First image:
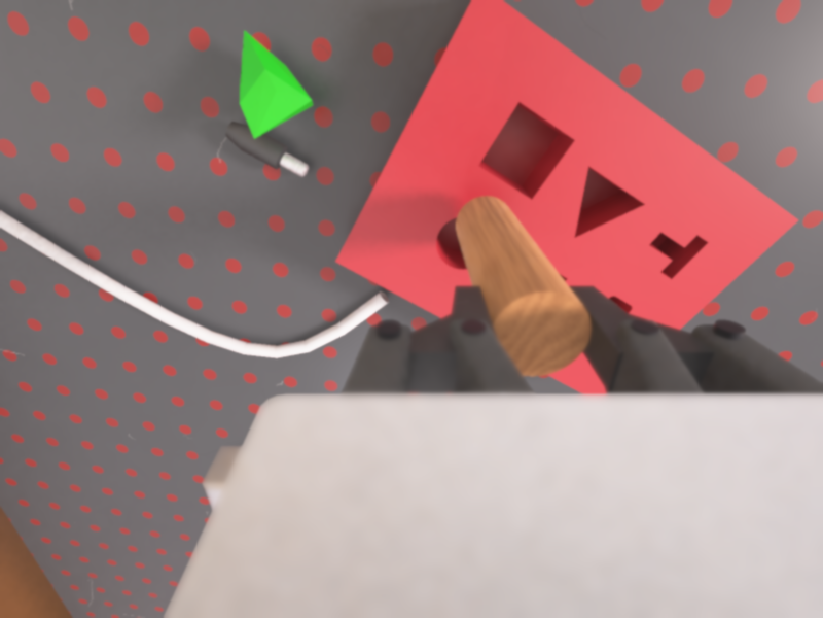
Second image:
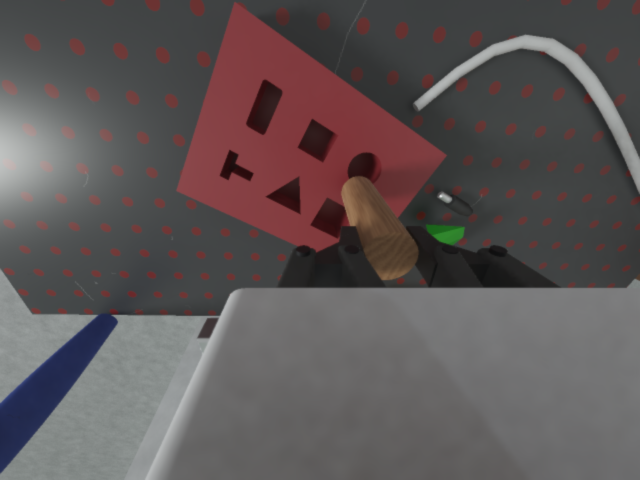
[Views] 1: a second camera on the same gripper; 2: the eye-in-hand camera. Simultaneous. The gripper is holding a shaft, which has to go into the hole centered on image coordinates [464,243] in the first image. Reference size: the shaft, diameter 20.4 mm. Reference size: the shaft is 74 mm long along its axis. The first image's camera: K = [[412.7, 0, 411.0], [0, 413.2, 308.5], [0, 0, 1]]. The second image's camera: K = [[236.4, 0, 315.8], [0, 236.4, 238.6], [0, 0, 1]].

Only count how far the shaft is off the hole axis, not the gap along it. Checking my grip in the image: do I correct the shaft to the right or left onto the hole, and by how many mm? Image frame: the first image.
Left, 8.8 mm

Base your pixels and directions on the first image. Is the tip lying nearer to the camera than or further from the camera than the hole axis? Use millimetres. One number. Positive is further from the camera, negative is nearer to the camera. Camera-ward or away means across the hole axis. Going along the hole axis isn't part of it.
-9.2

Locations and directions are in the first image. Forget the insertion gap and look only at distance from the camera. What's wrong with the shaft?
Too close to the camera.

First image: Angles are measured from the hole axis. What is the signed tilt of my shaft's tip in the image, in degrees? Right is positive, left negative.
-3°

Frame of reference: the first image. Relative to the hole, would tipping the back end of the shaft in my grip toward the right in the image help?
No

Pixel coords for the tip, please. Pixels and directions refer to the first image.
[483, 224]

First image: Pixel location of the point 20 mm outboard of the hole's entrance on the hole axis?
[467, 263]

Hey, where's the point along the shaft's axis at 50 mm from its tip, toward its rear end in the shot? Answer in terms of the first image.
[514, 284]

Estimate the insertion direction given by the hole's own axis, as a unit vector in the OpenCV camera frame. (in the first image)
[0.06, -0.49, 0.87]

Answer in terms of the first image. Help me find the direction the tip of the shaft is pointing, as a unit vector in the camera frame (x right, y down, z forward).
[0.00, -0.49, 0.87]

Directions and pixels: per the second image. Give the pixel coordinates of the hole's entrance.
[364, 170]

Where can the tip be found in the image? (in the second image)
[357, 192]

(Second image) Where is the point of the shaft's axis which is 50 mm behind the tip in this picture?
[374, 227]

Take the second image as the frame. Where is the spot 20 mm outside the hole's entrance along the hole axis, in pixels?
[372, 178]

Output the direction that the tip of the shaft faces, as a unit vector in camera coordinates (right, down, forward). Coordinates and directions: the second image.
[0.00, -0.49, 0.87]

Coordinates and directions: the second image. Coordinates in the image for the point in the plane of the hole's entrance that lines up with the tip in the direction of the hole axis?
[354, 187]

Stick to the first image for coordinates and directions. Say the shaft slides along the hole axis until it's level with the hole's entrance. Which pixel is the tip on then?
[481, 215]
